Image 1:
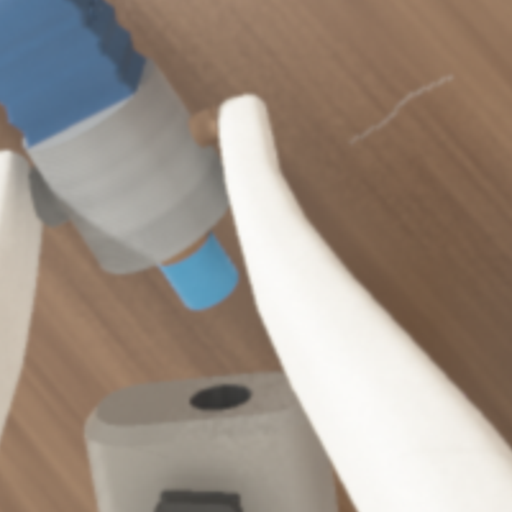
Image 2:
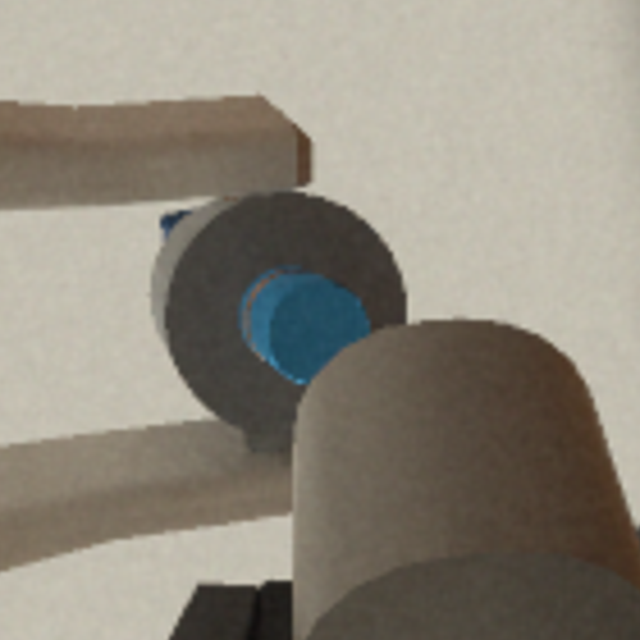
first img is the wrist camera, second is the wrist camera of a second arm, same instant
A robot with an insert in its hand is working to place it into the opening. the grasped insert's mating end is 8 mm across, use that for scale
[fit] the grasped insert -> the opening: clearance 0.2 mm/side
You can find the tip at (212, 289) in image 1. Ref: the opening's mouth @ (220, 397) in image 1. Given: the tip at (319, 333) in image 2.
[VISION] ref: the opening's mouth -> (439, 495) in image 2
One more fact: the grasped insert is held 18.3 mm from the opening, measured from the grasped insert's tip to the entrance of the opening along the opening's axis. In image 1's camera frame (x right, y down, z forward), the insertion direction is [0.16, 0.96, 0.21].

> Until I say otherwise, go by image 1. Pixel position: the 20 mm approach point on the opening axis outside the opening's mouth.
(199, 261)
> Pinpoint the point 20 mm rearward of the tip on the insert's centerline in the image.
(132, 169)
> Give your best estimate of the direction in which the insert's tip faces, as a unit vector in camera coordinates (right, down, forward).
[0.52, 0.78, 0.35]
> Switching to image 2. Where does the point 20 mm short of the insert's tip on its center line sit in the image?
(269, 304)
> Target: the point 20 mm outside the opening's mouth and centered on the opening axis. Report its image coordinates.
(419, 342)
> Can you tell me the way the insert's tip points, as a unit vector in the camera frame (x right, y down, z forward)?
[0.31, -0.02, -0.95]
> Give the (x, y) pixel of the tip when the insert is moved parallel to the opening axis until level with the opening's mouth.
(321, 474)
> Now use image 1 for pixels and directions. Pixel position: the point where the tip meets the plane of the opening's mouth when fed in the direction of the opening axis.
(232, 419)
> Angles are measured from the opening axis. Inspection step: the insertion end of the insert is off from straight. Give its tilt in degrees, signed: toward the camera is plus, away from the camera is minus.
-11°
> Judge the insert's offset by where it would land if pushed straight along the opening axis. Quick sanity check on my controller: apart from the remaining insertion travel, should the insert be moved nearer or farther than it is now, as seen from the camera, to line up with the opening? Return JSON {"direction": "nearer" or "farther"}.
{"direction": "farther"}
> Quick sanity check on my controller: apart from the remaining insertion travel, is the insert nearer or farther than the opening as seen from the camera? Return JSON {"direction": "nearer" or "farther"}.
{"direction": "nearer"}
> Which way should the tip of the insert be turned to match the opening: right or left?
Left
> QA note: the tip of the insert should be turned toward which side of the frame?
Left
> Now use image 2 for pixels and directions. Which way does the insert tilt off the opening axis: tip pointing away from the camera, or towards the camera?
towards
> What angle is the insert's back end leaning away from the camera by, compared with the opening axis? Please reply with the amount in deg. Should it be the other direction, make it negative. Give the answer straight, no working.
+21
